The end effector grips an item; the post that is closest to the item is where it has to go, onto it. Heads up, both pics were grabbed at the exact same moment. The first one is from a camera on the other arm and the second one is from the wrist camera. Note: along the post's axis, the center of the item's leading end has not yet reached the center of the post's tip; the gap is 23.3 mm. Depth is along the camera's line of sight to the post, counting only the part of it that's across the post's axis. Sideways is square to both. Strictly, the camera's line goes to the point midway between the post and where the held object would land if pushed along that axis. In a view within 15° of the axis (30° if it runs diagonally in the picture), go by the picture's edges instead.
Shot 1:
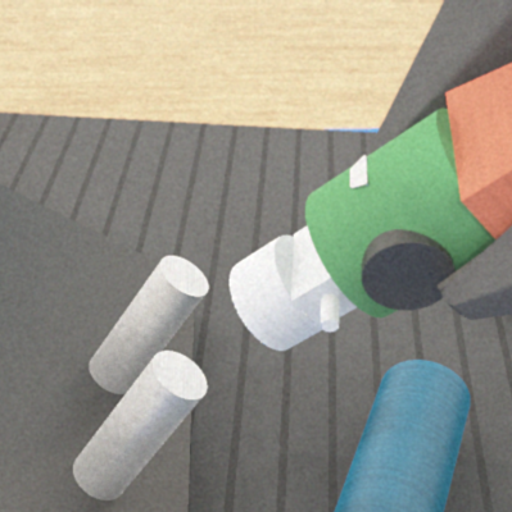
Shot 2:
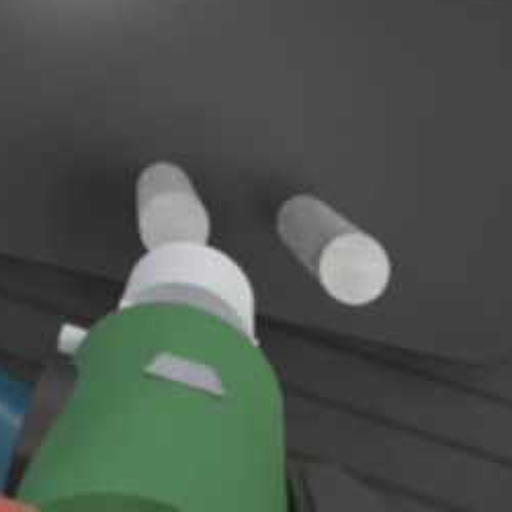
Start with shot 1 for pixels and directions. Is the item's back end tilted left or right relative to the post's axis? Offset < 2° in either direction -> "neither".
Right

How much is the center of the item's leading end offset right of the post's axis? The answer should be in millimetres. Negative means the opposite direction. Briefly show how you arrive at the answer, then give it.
Leading end at (262, 306), post at (180, 374)
Gap along the axis ≈ 23.3 mm
Pushed straight on, it lands at (203, 378)
Its miss has a component of 20.5 px right
Scale that way ≈ 4.67 px/mm
Offset = 20.5 / 4.67 = 4.4 mm
=> 4.4

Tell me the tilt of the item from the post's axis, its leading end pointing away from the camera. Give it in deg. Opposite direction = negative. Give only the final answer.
1

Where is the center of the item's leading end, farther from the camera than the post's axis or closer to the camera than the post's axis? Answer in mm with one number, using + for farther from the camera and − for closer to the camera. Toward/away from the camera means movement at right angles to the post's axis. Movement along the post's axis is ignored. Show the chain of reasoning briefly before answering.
Shot 1: leading end at (262, 306), post at (180, 374)
Shot 2: leading end at (189, 300), post at (174, 226)
Let g be the gap along the axis, d the offset away from shot 1's camera, and s the offset to the right in shot 1
s ≈ 4.4 mm
In shot 1 it looks 21.2 mm out along the axis: 0.81 g + 0.59 d - 0.01 s = 21.2
In shot 2 it looks 11.4 mm out along the axis: 0.24 g + 0.78 d + 0.58 s = 11.4
Solving: g = 23.2 mm, d = 4.2 mm
=> 4.2
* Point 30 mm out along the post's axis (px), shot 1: (257, 277)
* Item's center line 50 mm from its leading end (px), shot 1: (475, 179)
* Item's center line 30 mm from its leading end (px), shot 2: (164, 444)
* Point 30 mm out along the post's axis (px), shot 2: (188, 274)
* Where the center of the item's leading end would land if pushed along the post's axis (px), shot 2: (178, 258)

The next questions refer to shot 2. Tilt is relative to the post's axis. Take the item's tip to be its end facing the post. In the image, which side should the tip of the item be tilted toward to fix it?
Left

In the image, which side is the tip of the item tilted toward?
Right

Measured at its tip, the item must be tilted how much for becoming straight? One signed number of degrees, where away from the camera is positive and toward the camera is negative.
+10°

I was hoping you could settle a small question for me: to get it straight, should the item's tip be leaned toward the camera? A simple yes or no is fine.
No
